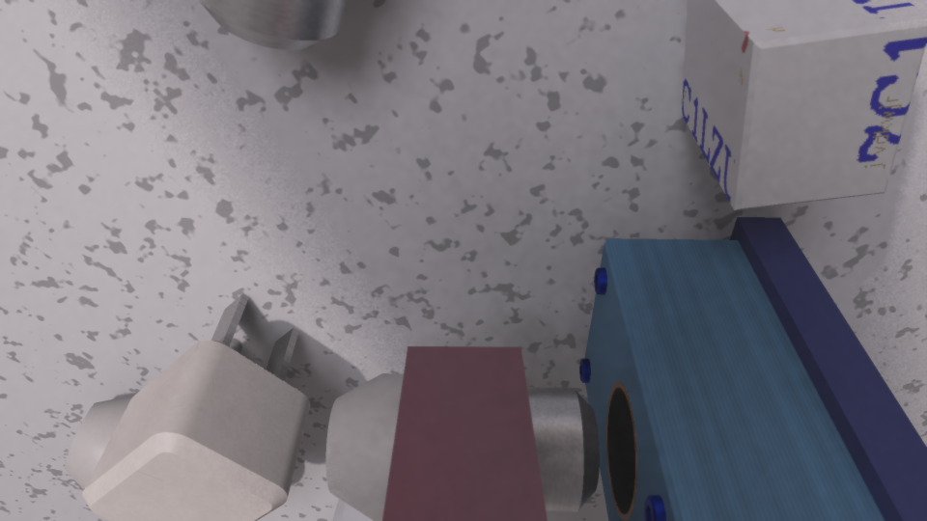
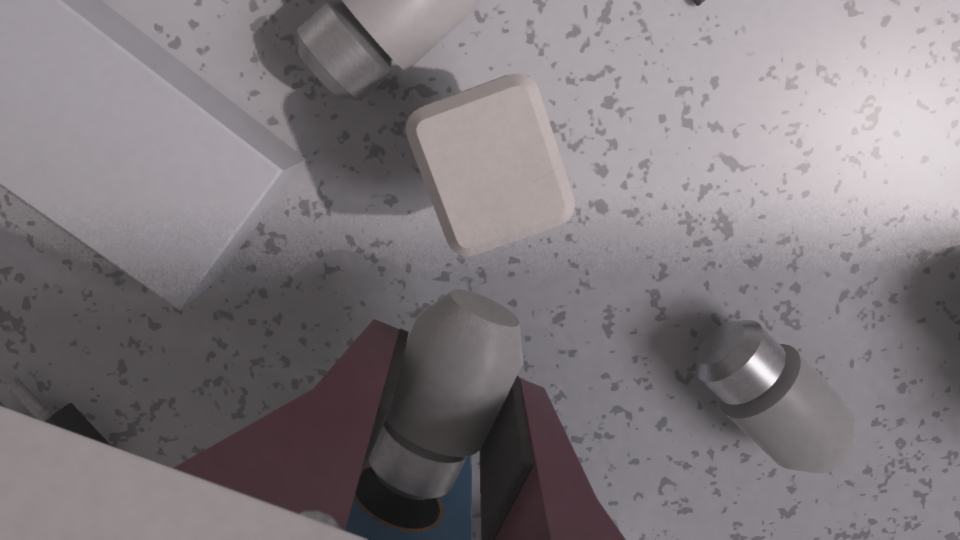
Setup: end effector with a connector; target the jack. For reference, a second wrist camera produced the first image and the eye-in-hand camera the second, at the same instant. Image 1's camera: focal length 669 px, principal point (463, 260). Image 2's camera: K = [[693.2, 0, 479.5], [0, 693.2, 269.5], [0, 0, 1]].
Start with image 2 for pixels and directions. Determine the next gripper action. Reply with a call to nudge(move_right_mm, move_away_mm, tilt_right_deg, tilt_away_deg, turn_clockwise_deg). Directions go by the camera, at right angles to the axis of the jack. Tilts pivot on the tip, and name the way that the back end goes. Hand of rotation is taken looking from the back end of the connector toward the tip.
nudge(0.0, 0.0, 0, 0, 0)
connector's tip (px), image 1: (591, 448)
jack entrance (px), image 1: (620, 449)
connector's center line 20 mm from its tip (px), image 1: (465, 446)
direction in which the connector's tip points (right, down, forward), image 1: [1.00, 0.01, -0.01]
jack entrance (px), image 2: (397, 496)
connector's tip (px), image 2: (405, 478)
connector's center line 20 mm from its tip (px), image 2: (443, 396)
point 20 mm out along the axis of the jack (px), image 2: (434, 416)
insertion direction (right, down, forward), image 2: [-0.40, 0.88, 0.23]
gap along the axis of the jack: 4.6 mm
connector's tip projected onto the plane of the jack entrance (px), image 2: (397, 496)
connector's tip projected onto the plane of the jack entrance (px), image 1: (620, 449)
